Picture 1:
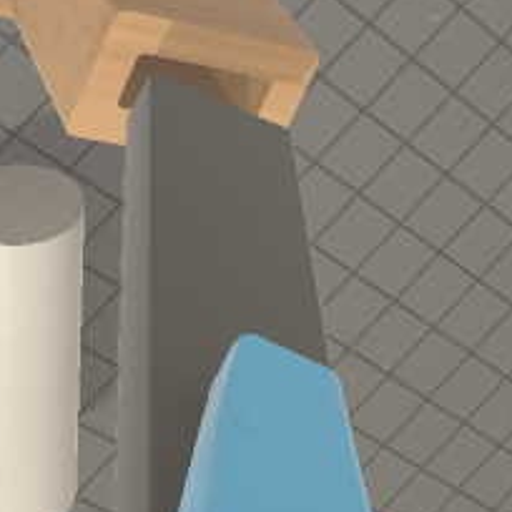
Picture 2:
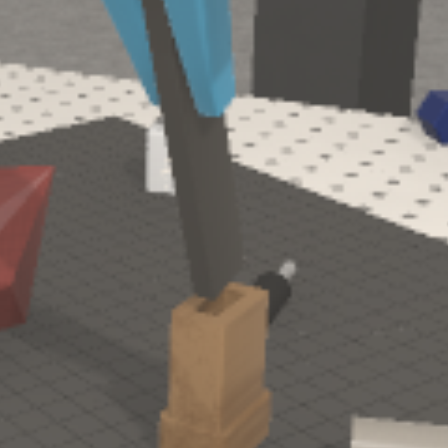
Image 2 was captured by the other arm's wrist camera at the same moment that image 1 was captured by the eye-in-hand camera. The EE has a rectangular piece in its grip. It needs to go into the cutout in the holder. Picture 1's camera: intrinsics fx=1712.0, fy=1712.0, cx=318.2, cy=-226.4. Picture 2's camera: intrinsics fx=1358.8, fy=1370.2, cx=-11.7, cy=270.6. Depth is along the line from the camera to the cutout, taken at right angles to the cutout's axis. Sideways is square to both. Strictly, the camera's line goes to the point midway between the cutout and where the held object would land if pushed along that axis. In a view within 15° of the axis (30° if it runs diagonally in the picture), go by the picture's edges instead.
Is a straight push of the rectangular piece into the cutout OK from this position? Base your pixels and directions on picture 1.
Not yet. Swing the rectangular piece's rear end 12 degrees right and 15 degrees to the far side, pivoting on its tip. Roll it 3 degrees counterclockwise, as seen from its rear end. Shift the rectangular piece 0.6 mm to the far side. Then guide it straight in.
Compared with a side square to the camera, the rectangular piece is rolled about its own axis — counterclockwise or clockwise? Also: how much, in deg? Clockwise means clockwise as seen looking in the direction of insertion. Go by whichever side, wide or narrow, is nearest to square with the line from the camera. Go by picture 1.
30 degrees clockwise
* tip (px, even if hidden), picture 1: (209, 124)
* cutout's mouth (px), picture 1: (196, 93)
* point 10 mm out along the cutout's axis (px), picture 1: (230, 150)
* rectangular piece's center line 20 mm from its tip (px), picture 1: (217, 233)
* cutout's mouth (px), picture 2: (220, 301)
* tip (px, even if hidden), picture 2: (220, 279)
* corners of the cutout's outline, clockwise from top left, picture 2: (192, 310), (224, 287), (247, 293), (216, 316)
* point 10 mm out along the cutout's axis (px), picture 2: (222, 261)
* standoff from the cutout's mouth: 5.9 mm
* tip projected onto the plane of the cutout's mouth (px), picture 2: (219, 302)
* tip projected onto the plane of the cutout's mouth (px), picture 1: (189, 91)
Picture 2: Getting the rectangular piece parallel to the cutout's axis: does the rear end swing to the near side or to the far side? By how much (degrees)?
17 degrees to the far side
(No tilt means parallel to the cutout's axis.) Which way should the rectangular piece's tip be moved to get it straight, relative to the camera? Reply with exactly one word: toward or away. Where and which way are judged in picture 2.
toward
